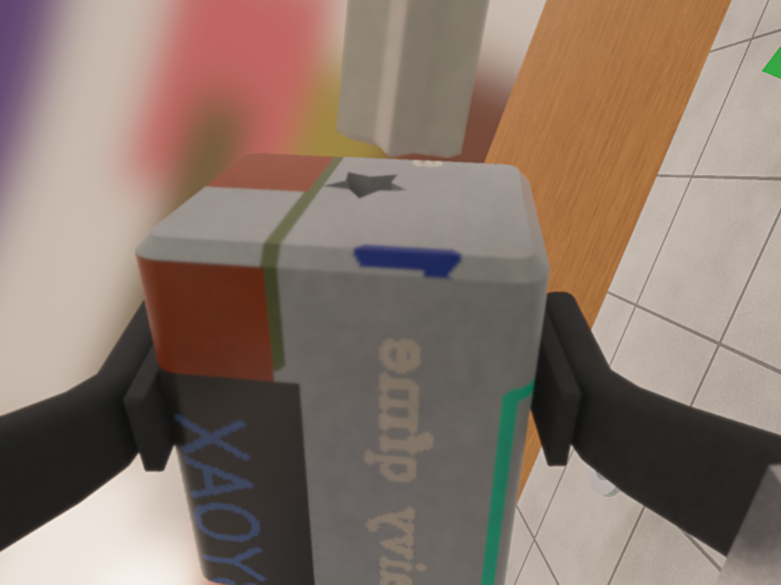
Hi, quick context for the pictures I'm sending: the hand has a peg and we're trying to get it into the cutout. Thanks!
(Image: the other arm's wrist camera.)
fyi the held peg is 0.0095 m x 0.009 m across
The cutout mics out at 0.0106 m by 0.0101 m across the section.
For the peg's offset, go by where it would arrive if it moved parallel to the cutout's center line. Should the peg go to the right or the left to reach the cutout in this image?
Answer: The left
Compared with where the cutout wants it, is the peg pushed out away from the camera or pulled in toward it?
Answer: Pulled in
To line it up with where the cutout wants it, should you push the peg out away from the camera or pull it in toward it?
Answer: Push out
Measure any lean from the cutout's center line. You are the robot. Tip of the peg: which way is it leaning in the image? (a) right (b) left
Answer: b
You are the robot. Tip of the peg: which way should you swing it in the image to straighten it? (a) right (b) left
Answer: a
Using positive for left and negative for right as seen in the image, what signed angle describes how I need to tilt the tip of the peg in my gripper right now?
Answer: -7°
